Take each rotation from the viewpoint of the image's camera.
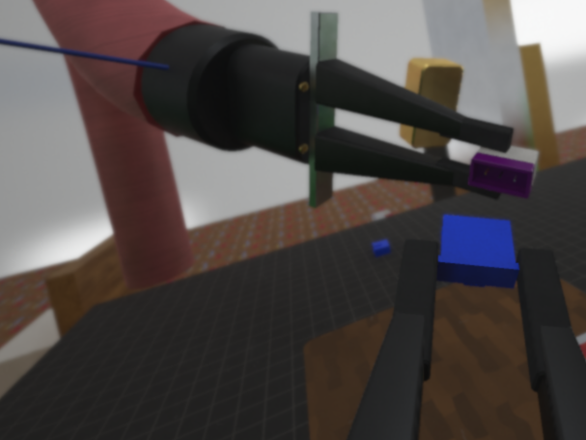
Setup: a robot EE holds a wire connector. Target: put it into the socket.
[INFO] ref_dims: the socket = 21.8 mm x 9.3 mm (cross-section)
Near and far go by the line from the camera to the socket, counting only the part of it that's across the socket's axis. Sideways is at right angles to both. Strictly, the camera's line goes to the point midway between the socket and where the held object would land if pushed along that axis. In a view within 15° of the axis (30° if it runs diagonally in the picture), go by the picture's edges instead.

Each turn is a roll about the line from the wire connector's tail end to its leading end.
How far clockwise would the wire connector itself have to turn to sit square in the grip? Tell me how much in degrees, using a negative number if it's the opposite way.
-1.7
